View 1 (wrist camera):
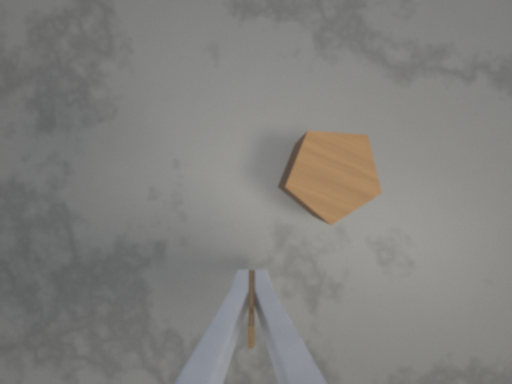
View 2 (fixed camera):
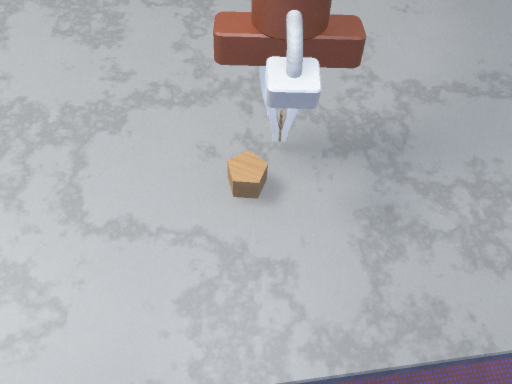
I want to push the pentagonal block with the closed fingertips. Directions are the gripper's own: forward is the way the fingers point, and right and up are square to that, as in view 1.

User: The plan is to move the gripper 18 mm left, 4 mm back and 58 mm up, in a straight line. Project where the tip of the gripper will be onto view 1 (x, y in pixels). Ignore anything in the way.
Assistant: (213, 170)

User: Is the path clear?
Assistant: Yes

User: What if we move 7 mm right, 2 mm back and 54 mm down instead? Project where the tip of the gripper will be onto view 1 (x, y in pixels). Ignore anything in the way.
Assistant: (263, 362)
